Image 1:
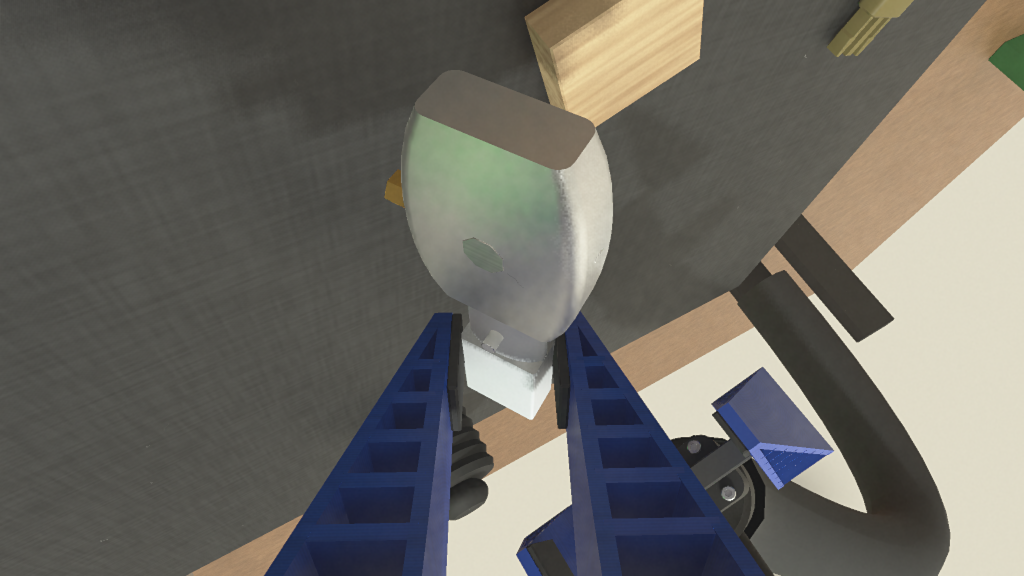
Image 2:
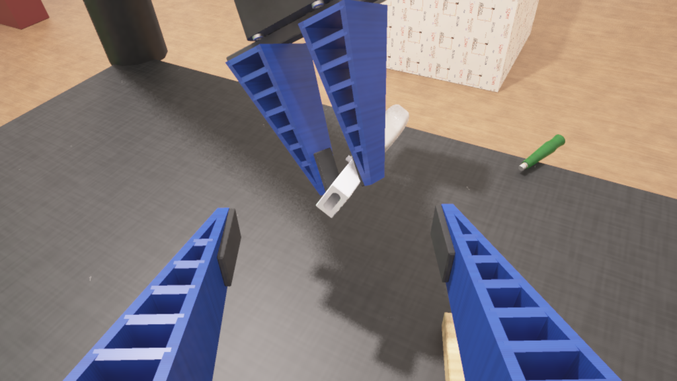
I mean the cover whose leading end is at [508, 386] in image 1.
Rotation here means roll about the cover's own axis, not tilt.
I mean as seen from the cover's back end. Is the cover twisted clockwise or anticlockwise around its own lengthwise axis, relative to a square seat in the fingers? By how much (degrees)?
31° clockwise
